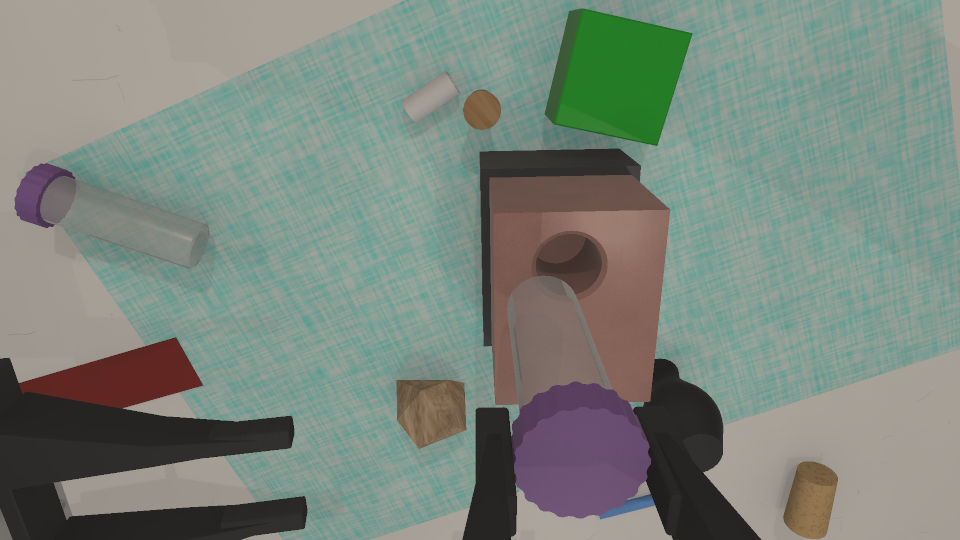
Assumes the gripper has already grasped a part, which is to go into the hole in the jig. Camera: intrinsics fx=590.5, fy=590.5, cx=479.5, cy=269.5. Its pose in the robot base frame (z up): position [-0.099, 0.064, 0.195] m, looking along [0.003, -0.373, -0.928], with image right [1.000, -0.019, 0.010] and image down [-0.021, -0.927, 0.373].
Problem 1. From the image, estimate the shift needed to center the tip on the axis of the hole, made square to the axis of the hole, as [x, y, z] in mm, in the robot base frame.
[13.5, 7.5, 0.0]

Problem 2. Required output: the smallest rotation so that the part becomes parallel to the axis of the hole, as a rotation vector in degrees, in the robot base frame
[0, 0, 0]

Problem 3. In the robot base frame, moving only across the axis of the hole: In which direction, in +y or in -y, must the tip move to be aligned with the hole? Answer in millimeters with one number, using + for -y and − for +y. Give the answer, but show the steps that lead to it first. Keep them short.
Move right ≈ 15.1 mm, along [0.95, 0.31, 0.00]
Move away from the camera ≈ -3.0 mm, along [0.31, -0.95, 0.00]
y: 15.1 × 0.31 + -3.0 × -0.95 = 7.5 mm
Final answer: -7.5

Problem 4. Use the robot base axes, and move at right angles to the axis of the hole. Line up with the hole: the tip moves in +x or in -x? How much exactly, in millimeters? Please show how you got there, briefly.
Move right ≈ 15.1 mm, along [0.95, 0.31, 0.00]
Move away from the camera ≈ -3.0 mm, along [0.31, -0.95, 0.00]
x: 15.1 × 0.95 + -3.0 × 0.31 = 13.4 mm
Final answer: 13.4 mm +x

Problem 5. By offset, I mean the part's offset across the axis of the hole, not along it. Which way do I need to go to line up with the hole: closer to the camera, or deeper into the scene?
Closer to the camera.

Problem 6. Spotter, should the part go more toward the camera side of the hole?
Yes

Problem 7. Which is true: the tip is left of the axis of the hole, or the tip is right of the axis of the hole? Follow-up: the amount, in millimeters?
15.1 mm left

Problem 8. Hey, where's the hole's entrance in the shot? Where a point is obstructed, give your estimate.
(569,267)

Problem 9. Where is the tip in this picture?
(542,307)

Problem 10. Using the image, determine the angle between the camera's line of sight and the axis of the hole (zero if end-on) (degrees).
23

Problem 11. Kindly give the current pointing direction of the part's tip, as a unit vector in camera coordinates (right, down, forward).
[-0.01, -0.37, 0.93]

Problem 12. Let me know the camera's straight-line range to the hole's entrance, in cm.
24.6 cm

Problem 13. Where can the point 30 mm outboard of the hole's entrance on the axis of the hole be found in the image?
(581,297)

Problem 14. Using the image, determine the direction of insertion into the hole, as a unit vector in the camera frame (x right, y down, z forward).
[-0.01, -0.37, 0.93]

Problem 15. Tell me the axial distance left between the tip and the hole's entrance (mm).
21.8
